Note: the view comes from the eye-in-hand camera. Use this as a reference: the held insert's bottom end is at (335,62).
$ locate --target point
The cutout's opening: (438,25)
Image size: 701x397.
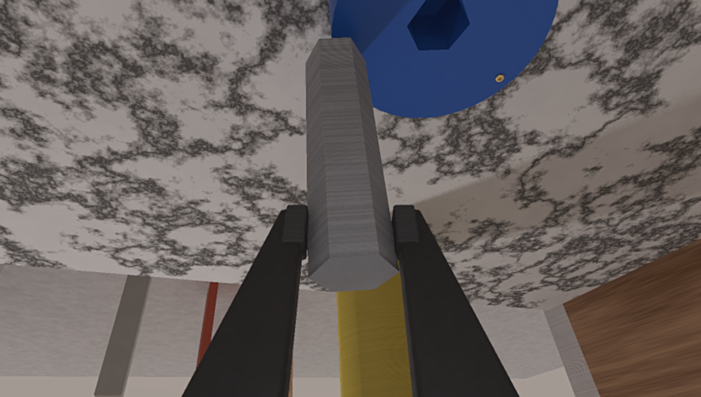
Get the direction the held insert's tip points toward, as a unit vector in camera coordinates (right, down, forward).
[-0.08, -0.81, 0.58]
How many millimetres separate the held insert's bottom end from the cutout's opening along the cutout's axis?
10.8 mm
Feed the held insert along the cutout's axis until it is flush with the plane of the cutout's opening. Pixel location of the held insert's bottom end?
(334,47)
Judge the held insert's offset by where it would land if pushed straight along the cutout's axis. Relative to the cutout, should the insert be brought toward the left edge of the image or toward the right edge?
It should be brought toward the right edge.
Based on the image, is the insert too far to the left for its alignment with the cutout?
Yes
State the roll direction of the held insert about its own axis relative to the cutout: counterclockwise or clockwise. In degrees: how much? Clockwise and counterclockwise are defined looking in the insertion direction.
0°
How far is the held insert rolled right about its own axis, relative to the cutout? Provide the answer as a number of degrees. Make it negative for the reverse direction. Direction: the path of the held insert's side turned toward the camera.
0
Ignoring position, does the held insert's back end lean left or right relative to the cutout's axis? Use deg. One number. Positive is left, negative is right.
0
